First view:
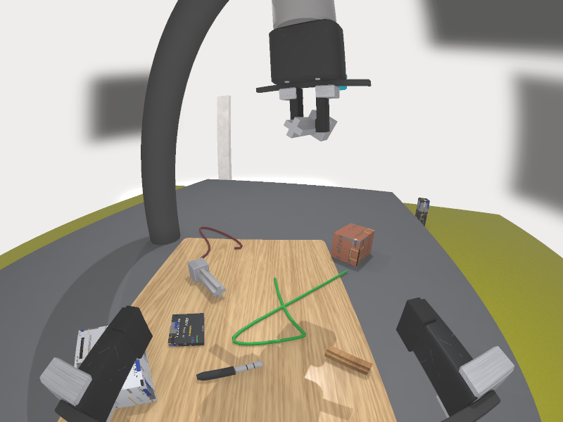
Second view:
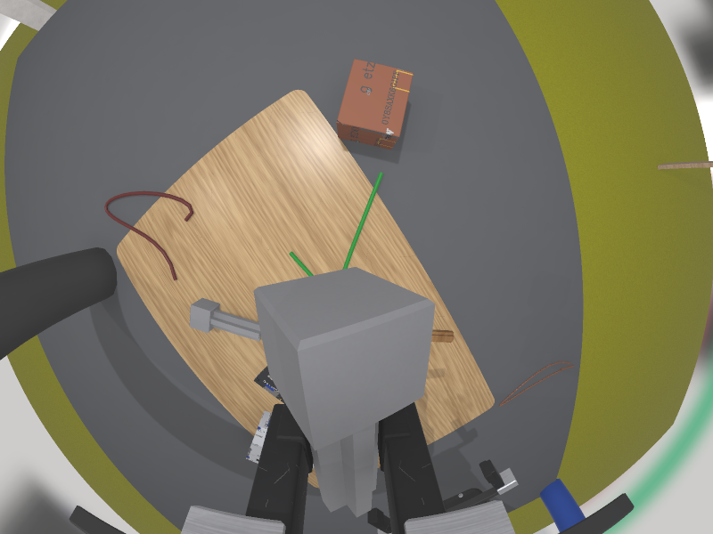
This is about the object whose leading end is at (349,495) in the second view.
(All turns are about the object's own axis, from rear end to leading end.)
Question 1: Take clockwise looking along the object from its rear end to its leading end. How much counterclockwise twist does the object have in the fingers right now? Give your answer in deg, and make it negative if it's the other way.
30
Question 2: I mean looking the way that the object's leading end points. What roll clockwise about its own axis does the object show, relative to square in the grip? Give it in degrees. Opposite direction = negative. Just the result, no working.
-30
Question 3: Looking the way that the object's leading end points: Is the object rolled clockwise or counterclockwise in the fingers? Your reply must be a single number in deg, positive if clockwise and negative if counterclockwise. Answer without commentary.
-30
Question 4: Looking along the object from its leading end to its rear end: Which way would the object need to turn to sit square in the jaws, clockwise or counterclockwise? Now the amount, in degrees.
Counterclockwise, 30 deg
